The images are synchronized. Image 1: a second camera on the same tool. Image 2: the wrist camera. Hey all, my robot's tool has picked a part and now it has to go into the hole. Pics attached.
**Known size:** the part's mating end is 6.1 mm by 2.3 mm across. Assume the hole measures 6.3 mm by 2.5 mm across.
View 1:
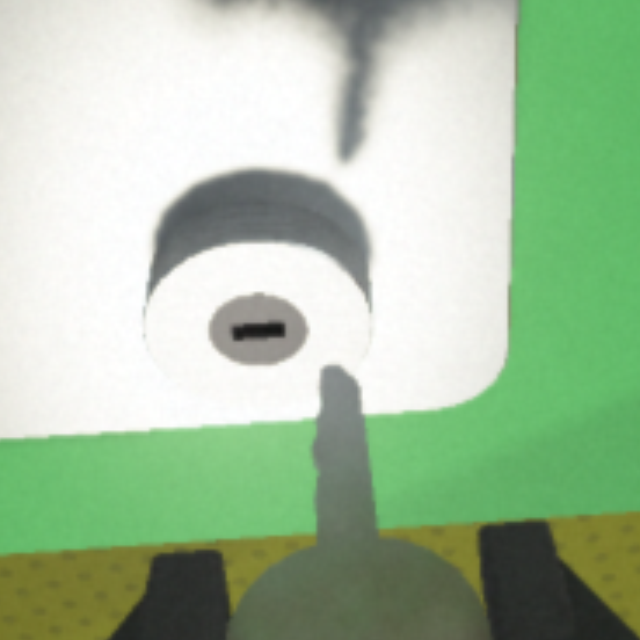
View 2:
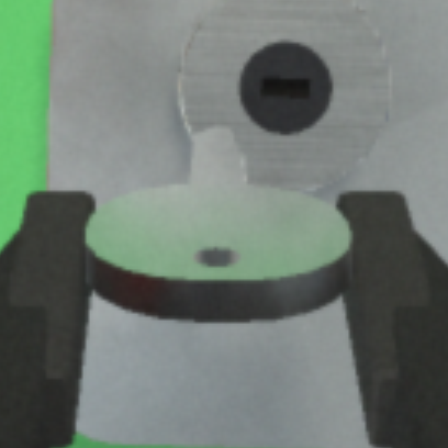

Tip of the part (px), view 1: (331, 371)
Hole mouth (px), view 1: (258, 330)
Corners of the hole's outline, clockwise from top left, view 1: (230, 324), (284, 321), (285, 336), (233, 340)
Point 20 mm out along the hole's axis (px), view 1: (254, 465)
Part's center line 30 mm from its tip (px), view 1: (355, 625)
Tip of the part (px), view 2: (220, 137)
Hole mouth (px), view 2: (285, 88)
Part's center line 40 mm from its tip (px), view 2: (216, 272)
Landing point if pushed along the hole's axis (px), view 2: (218, 110)
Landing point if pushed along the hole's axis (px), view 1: (328, 305)
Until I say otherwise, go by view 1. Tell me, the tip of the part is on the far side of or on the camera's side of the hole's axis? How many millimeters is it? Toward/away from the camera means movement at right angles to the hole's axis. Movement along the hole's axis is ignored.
Camera's side, 3.9 mm
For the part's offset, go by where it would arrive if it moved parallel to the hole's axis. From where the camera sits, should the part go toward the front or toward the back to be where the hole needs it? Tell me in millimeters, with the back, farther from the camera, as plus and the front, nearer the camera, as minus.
+3.9 mm
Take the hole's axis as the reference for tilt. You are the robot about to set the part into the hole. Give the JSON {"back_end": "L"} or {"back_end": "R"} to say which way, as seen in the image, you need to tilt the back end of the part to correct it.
{"back_end": "L"}
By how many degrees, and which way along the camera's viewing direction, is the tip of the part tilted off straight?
2° toward the camera
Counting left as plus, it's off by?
-8.3 mm
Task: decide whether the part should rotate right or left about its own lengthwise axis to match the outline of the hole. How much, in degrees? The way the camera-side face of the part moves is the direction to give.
Right, 2°
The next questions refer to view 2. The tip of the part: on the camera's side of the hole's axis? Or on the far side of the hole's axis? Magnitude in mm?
Far side, 1.2 mm
